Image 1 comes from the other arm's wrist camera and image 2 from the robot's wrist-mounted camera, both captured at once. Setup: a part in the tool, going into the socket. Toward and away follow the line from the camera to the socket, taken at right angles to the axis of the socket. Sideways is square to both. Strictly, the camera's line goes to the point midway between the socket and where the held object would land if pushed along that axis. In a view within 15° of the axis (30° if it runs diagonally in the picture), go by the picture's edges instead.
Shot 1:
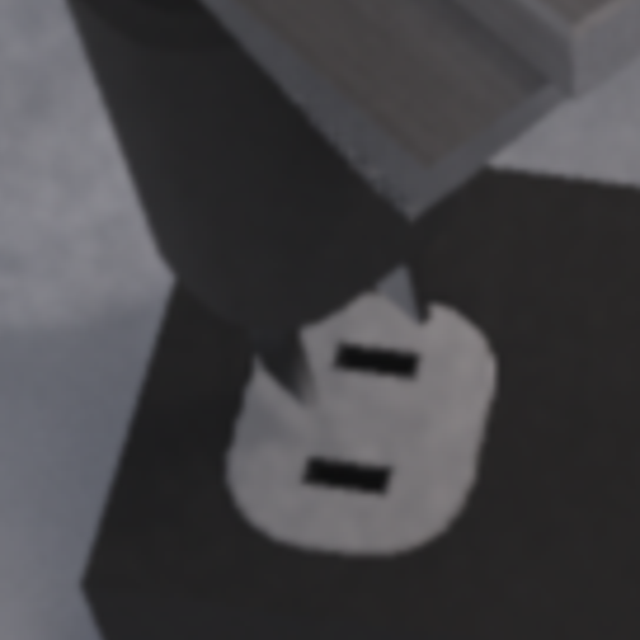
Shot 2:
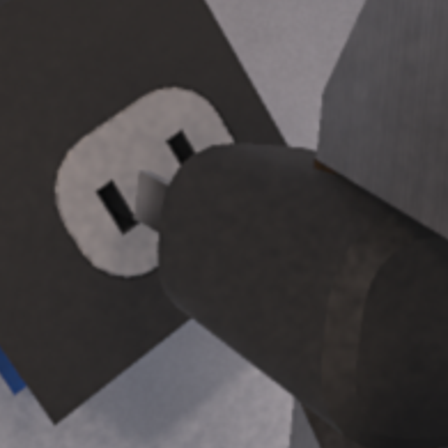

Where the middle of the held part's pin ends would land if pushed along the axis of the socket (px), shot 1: (362, 417)
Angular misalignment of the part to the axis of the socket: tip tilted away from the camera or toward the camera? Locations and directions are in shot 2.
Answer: Toward
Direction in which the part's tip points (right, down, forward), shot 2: [-0.36, -0.08, 0.93]
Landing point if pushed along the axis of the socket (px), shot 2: (152, 182)
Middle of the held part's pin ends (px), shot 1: (348, 346)
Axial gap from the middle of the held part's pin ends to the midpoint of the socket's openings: 11.7 mm
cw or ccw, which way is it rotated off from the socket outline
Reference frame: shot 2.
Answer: cw
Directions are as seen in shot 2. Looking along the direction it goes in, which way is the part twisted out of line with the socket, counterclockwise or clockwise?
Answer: It's twisted 38° clockwise out of line.
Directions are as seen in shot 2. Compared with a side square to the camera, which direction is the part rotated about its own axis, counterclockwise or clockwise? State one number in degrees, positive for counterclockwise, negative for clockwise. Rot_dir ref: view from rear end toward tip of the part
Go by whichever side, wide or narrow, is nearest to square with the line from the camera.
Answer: 22
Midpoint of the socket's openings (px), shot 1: (362, 417)
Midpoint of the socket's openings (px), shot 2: (152, 182)
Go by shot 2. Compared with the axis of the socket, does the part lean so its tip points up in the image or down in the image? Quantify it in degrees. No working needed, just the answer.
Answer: 2° up
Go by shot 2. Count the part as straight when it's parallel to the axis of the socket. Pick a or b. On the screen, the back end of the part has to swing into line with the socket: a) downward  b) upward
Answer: b
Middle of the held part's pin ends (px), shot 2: (184, 195)
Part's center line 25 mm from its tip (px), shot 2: (278, 242)
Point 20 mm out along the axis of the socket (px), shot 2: (210, 206)
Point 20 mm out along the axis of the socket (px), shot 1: (338, 291)
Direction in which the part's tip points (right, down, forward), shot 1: [0.01, 0.50, 0.86]
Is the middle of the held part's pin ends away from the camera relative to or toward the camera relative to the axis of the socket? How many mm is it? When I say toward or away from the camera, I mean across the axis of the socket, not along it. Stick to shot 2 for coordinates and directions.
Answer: 0.0 mm
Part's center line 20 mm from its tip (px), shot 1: (310, 206)
